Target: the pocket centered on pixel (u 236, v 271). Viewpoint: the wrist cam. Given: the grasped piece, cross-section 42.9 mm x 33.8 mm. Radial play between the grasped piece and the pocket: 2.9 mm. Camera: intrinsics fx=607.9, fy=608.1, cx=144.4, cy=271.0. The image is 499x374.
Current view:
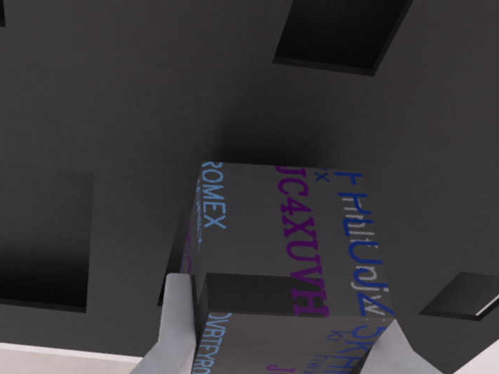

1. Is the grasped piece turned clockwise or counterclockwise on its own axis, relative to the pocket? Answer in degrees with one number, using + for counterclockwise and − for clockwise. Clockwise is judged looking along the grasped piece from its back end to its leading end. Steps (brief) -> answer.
Across its leading end, its midline runs from [189, 222] to [328, 230]
Matched to the pocket, that would run from [189, 220] to [327, 232]
So it's rolled about 3° counterclockwise
Answer: 3

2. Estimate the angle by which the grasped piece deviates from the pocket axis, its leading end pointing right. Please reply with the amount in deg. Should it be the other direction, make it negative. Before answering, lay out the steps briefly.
Leading end at [259, 226]
30 mm back along its center line: [271, 339]
If it were straight, that would be at [265, 338]
The difference has a component of 5.7 px right
At about 4.8 px/mm, that's 5.7 / 4.8 = 1.2 mm
Its back end leans asin(1.2 / 30) = 2° that way, so its leading end points left
Answer: -2

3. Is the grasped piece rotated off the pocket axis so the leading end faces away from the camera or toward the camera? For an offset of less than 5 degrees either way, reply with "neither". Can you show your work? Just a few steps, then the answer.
Leading end at [259, 226]
30 mm back along its center line: [271, 339]
If it were straight, that would be at [265, 338]
The difference has a component of 0.8 px away from the camera
At about 2.18 px/mm, that's 0.8 / 2.18 = 0.4 mm
Its back end leans asin(0.4 / 30) = 1° that way, so its leading end points toward the camera
Answer: neither

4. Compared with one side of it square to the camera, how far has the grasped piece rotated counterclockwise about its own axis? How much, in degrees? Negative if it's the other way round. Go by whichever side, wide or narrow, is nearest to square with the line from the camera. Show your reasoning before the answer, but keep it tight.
Across its leading end, its midline runs from [189, 222] to [328, 230]
Square to the camera, that would run from [189, 234] to [332, 218]
So it's rolled about 16° clockwise
Answer: -16

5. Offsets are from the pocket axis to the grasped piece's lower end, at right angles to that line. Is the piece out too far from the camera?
No

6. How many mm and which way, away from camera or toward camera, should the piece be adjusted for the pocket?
28.2 mm away from the camera.

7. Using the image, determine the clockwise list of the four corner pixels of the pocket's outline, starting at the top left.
[181, 209], [335, 228], [279, 319], [156, 306]

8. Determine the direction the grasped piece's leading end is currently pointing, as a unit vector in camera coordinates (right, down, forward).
[0.02, -0.84, 0.55]

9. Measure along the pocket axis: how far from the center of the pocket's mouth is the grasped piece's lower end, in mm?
6.2 mm

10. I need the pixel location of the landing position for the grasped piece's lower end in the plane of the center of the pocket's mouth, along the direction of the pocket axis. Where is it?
[258, 206]

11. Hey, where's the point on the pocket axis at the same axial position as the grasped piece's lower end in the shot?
[236, 289]
